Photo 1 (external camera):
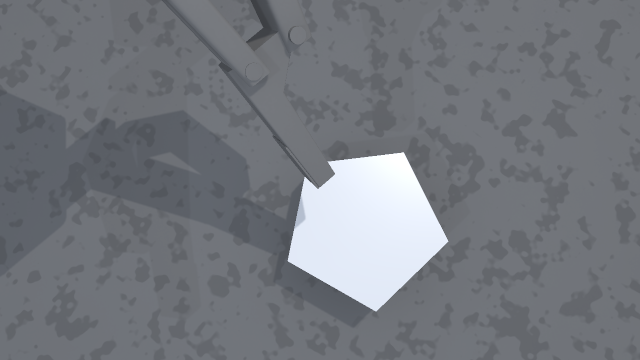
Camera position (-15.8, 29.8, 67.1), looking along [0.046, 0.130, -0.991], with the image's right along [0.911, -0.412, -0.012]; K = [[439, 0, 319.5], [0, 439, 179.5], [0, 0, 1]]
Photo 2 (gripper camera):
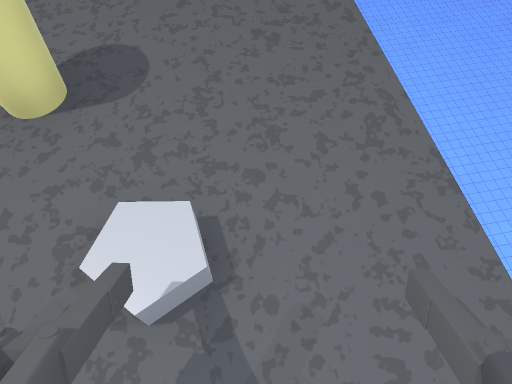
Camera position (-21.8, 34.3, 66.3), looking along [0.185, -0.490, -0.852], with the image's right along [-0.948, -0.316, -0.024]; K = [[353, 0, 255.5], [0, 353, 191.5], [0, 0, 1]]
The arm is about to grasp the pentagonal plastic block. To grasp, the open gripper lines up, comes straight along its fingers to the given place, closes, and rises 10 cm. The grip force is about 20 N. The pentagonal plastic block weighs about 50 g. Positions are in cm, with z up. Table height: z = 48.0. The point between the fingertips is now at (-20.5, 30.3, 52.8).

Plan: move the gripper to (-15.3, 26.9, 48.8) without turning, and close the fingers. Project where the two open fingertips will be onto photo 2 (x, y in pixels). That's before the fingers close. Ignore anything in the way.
(102, 216) and (292, 219)

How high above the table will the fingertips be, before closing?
0.8 cm

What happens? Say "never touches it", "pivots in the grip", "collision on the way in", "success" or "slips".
success

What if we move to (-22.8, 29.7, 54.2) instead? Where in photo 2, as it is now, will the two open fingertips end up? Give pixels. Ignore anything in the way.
(182, 270) and (488, 276)

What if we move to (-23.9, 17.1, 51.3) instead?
(297, 96) and (480, 97)

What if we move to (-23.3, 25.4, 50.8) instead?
(241, 216) and (461, 219)

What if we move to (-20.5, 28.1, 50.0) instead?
(171, 254) and (391, 258)
